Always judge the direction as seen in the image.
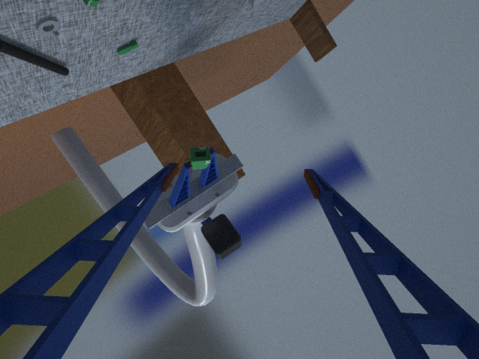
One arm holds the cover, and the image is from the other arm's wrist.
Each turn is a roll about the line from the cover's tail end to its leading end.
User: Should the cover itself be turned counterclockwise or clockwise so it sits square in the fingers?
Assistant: Counterclockwise
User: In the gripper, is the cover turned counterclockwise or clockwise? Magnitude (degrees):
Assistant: 28.1° clockwise
